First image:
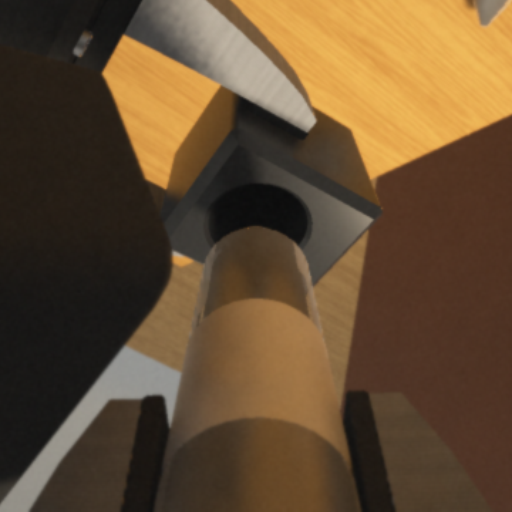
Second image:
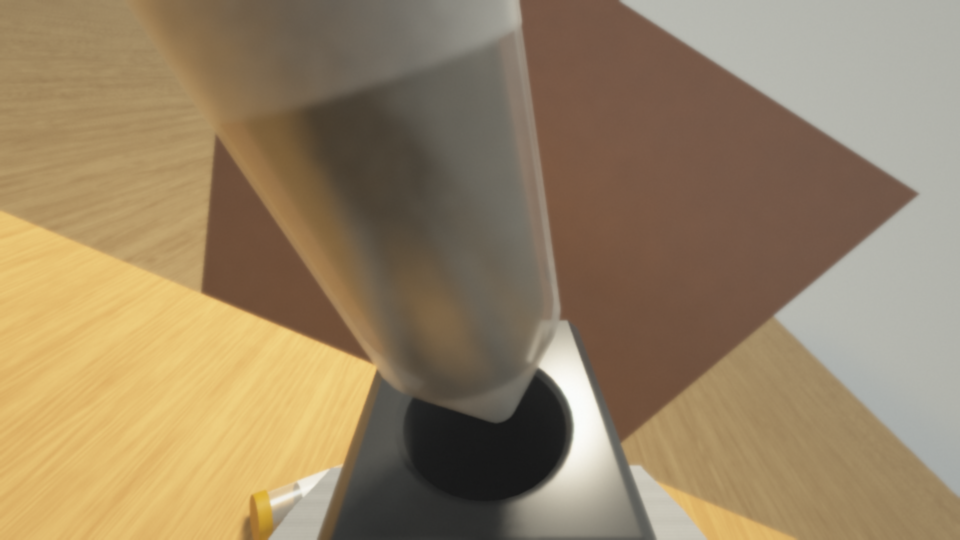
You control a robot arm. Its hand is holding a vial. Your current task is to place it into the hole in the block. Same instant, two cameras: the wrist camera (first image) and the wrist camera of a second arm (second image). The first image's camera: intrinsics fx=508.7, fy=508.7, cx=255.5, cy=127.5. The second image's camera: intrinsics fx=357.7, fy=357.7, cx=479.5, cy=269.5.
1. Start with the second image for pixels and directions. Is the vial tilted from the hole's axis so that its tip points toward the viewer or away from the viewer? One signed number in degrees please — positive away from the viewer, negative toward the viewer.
10
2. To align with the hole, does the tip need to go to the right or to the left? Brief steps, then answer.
Tip at [497, 404], hole at [484, 412]
Gap along the axis ≈ 0.8 mm
Pushed straight in, it lands at [497, 408]
Its miss has a component of 13.2 px to the right
Scale that way ≈ 7.52 px/mm
Offset = 13.2 / 7.52 = 1.8 mm
So: Left
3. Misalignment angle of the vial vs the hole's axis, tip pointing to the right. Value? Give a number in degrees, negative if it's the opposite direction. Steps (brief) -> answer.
Tip at [497, 404]
30 mm back along its center line: [423, 209]
If it were straight, that would be at [501, 179]
The difference has a component of 73.9 px to the left
At about 11.51 px/mm, that's 73.9 / 11.51 = 6.4 mm
Its rear end leans asin(6.4 / 30) = 12° that way, so its tip points to the right
So: 12
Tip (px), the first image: [255, 236]
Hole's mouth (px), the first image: [258, 227]
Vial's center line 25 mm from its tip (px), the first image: [256, 300]
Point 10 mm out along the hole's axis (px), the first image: [259, 260]
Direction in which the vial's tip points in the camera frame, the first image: [0.00, -0.22, 0.98]
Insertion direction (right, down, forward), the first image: [-0.02, -0.47, 0.88]
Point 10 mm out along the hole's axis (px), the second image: [483, 355]
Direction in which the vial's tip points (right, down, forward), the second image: [0.23, 0.76, 0.61]
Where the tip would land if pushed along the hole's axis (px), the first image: [255, 234]
